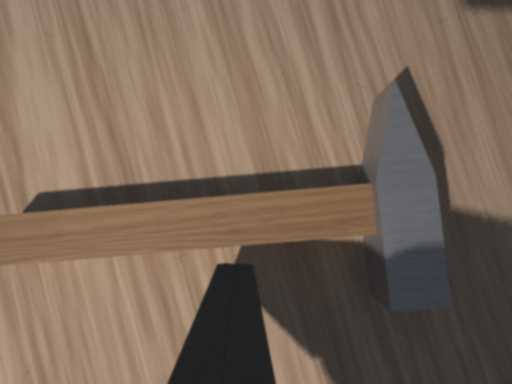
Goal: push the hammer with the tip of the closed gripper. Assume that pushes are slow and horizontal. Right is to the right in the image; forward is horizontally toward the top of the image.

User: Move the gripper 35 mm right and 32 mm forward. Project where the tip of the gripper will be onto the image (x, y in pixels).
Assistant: [318, 197]

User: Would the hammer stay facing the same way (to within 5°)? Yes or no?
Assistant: No

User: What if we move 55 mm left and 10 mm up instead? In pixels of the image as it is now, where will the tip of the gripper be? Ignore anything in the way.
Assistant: [94, 277]

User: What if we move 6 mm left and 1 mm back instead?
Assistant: [222, 274]
